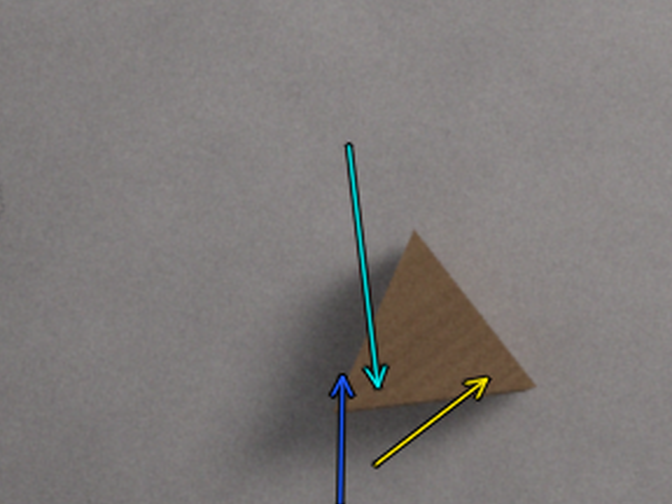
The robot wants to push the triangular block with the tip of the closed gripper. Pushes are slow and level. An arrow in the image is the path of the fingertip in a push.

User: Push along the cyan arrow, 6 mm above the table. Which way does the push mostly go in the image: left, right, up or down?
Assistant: down

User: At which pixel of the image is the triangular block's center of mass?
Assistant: (425, 344)

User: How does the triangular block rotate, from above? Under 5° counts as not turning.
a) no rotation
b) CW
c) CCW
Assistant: c
